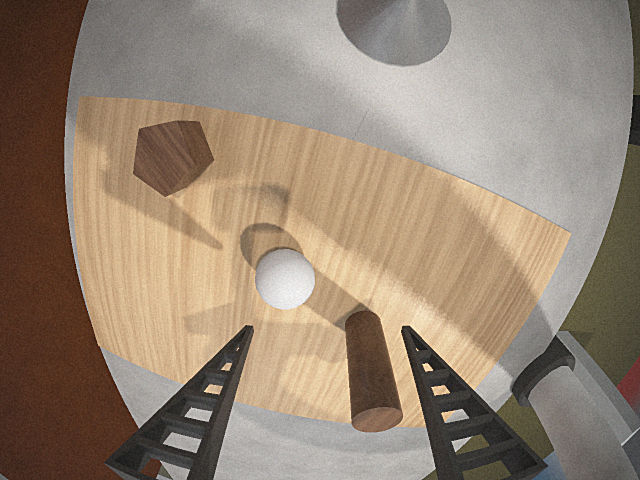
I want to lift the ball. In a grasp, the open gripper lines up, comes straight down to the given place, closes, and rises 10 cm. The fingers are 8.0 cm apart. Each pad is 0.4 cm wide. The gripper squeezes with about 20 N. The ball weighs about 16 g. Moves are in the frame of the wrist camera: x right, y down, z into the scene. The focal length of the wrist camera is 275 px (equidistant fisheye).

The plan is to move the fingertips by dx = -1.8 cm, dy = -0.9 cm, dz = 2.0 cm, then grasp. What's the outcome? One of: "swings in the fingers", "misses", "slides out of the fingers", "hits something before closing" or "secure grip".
slides out of the fingers

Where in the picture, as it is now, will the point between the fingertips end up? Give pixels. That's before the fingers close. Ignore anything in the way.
[295, 305]

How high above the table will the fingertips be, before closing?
3.0 cm
